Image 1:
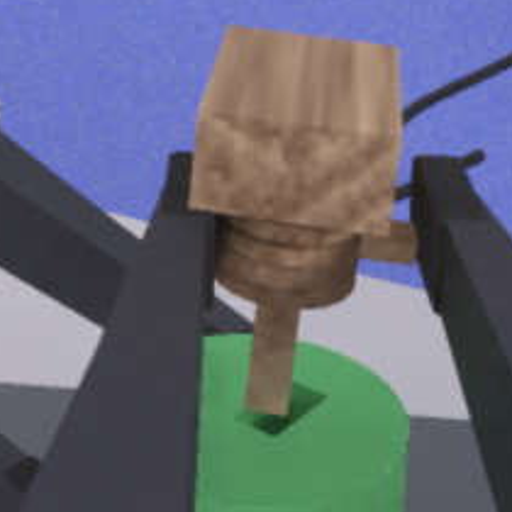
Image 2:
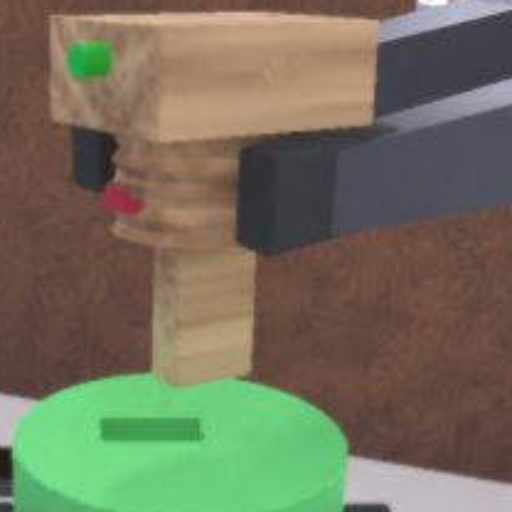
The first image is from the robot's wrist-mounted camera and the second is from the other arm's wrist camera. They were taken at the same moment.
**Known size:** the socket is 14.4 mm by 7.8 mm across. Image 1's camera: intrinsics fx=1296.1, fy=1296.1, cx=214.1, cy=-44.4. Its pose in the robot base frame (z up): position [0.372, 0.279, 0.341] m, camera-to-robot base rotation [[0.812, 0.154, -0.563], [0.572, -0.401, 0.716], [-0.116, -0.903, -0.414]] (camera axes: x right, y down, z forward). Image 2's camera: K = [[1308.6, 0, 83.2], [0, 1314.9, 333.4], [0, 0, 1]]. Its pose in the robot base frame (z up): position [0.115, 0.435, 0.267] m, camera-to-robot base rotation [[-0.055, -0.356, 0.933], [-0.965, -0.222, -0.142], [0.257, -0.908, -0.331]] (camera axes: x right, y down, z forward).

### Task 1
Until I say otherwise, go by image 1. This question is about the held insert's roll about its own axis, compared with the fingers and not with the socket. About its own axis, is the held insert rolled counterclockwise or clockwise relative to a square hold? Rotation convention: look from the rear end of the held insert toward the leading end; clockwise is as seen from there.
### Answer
clockwise

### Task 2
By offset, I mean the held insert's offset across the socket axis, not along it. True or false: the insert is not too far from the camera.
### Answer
True

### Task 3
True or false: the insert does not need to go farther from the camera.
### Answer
False

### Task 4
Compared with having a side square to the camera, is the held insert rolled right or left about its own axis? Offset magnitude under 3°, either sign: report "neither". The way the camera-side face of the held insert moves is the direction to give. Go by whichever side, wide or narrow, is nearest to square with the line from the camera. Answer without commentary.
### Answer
neither

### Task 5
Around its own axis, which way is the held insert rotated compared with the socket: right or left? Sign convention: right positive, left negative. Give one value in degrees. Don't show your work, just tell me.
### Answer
+32

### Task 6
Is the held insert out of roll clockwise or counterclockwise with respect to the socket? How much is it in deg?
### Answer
counterclockwise, 32°

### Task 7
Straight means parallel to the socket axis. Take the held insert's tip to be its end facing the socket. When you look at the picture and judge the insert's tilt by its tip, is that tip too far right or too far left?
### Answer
The tip is too far left.

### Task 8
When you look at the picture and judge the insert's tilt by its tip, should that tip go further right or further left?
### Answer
The tip should go further right.

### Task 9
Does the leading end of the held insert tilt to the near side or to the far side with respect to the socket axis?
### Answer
far side
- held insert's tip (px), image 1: (268,388)
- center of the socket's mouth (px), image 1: (281,406)
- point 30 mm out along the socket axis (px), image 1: (290,221)
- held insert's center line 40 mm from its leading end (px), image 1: (299,132)
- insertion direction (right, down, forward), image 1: [-0.03, 0.98, 0.22]
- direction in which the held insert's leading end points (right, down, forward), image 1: [-0.09, 0.96, 0.27]
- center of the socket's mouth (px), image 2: (151,429)
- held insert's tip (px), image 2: (201,376)
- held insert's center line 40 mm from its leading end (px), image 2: (211,84)
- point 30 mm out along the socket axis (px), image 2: (156,221)
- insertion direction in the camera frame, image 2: [0.00, 0.93, 0.36]
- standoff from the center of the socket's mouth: 7.1 mm
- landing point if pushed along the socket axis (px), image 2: (199,422)
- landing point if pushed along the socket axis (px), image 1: (266,432)
